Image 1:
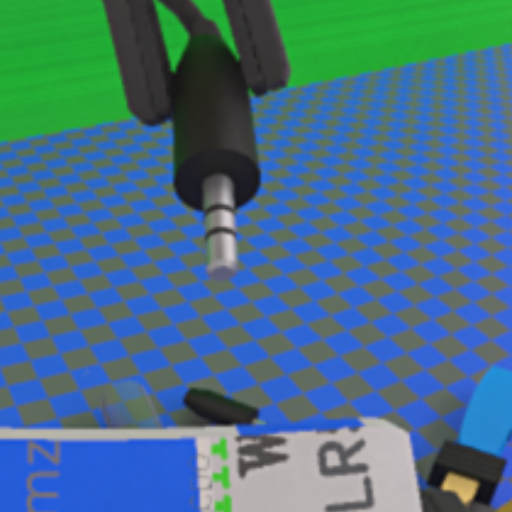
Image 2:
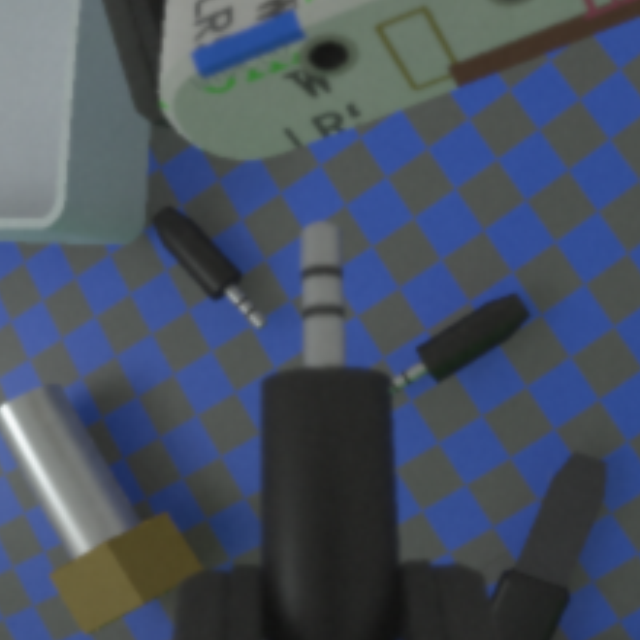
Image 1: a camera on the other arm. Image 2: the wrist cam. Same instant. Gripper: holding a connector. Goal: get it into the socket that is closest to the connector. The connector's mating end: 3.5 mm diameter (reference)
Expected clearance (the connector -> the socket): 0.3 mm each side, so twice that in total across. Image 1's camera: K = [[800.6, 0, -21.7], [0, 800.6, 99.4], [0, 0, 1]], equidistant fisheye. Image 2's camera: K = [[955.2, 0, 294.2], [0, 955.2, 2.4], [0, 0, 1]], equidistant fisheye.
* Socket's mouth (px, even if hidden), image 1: (216,442)
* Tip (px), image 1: (222,273)
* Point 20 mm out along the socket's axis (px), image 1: (198,260)
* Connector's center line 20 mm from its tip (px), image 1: (214,148)
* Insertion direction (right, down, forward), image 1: [-0.06, 0.73, -0.68]
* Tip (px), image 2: (321,227)
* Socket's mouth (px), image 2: (328,55)
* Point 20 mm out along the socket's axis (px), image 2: (344,221)
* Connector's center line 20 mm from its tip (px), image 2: (327,455)
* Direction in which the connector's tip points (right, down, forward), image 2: [-0.01, -0.79, 0.61]
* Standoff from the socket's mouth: 19.0 mm
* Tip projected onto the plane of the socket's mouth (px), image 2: (309,72)
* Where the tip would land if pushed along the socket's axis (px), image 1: (241,445)

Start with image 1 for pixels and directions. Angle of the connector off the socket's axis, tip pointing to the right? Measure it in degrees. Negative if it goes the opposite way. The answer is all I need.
-4

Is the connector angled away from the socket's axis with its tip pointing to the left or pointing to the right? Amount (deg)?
4° left

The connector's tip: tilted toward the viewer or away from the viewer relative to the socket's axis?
Toward

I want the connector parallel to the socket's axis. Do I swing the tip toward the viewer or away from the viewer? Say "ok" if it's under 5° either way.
Away

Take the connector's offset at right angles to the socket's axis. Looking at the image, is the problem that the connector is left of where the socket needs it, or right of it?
It's right of it.

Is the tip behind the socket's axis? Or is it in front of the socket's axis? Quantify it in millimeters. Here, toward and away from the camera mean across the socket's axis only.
1.7 mm behind
